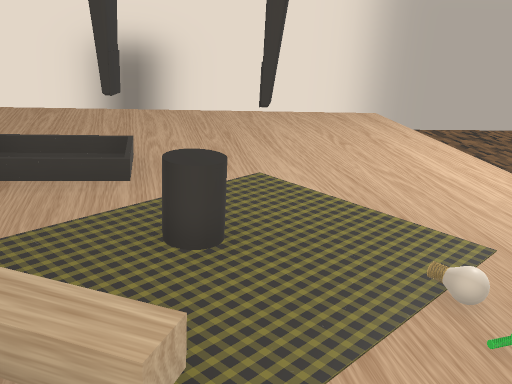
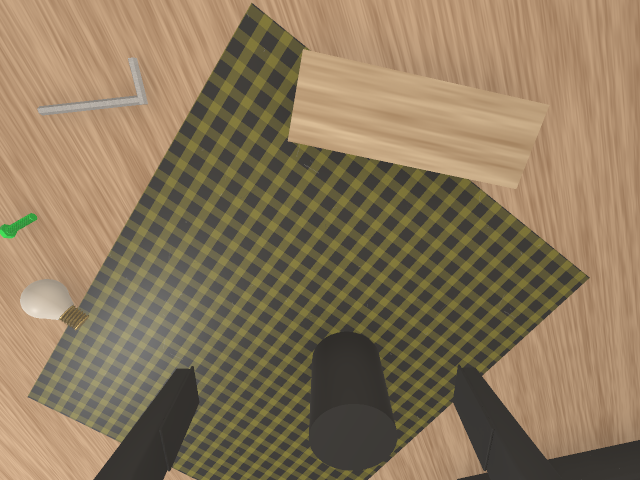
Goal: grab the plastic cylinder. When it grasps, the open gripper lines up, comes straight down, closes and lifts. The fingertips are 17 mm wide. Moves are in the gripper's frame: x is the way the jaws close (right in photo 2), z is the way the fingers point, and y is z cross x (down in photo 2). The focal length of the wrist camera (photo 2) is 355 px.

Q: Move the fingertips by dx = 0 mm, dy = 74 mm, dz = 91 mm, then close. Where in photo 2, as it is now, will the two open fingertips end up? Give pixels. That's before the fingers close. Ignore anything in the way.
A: (256, 375) and (395, 374)

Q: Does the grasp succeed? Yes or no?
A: No

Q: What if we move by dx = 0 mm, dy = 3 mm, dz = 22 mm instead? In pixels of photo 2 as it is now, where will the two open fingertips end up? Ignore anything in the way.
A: (215, 351) and (435, 350)

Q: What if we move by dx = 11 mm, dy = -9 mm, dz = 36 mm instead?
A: (244, 311) and (453, 310)
